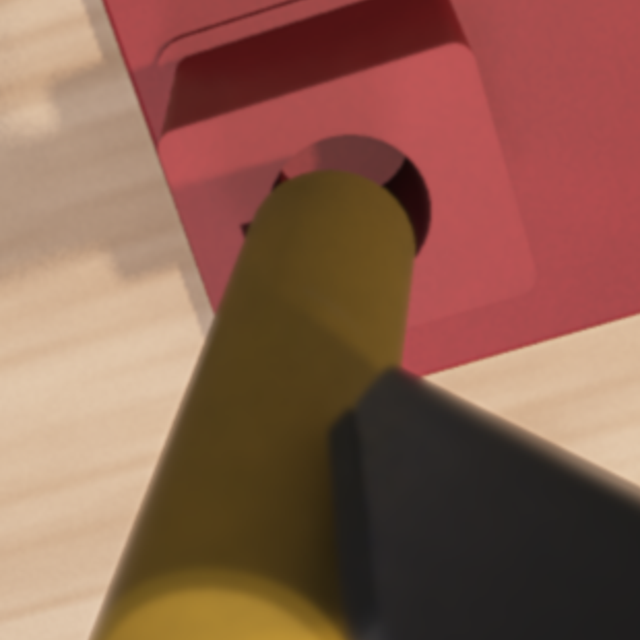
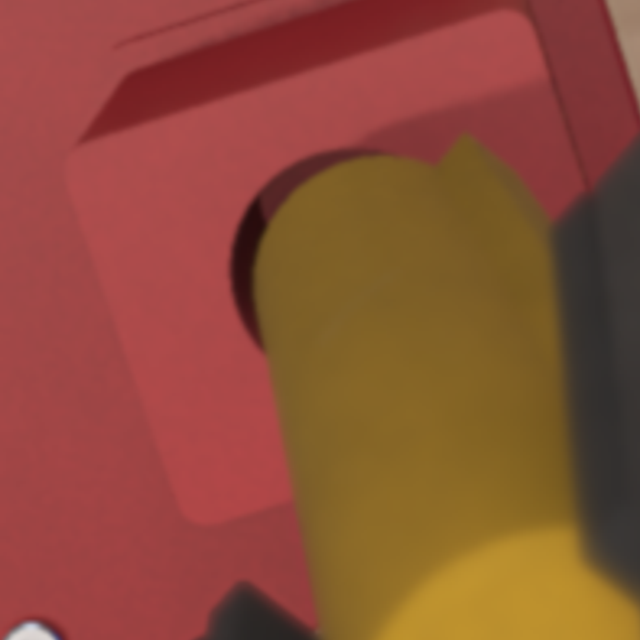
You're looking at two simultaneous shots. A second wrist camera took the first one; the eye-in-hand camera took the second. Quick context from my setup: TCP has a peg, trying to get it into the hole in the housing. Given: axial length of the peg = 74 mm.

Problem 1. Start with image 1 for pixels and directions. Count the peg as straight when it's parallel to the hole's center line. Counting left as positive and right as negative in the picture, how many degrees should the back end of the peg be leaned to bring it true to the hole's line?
-6°

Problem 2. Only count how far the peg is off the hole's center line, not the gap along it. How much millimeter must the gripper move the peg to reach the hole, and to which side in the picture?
2.0 mm to the right

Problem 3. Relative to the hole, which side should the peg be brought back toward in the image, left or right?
Right

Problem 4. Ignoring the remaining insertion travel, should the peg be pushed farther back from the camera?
No.

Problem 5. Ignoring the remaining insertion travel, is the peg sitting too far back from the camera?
Yes.

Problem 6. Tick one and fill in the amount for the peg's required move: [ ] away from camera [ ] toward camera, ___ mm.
Toward camera, 0.8 mm

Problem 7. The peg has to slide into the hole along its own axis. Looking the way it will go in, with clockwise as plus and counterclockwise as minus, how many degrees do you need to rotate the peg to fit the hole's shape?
+32°

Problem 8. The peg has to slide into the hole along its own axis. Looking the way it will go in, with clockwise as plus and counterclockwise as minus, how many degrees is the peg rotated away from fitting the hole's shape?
-32°
